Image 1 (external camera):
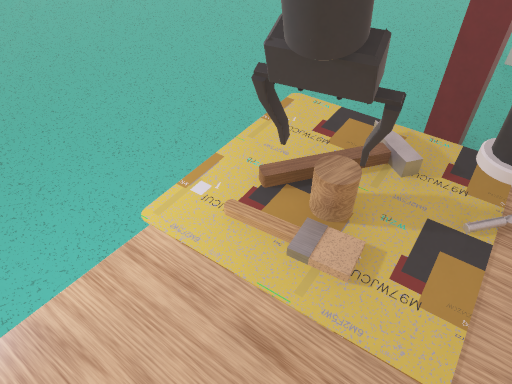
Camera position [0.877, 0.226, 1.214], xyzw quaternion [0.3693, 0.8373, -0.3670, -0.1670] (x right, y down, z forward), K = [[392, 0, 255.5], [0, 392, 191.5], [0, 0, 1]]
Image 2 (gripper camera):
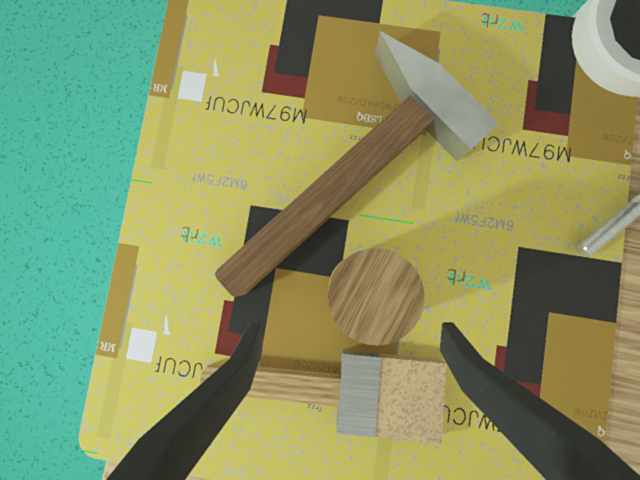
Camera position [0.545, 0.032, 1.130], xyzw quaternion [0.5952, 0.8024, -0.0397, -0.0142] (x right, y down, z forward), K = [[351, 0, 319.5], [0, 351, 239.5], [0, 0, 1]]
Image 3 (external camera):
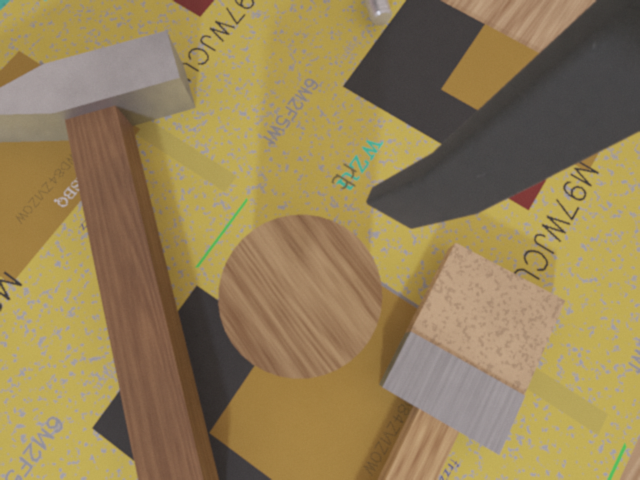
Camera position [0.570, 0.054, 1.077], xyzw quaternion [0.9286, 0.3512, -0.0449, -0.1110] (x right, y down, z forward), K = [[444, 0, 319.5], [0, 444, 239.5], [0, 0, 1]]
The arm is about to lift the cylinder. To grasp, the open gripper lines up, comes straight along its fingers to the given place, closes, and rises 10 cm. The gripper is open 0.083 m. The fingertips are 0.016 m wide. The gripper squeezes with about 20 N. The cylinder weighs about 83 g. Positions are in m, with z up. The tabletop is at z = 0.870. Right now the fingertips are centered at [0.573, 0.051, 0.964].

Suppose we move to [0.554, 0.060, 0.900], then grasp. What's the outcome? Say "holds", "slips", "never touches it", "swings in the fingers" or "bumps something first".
holds

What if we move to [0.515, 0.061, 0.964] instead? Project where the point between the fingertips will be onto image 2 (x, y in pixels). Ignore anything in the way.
[405, 225]
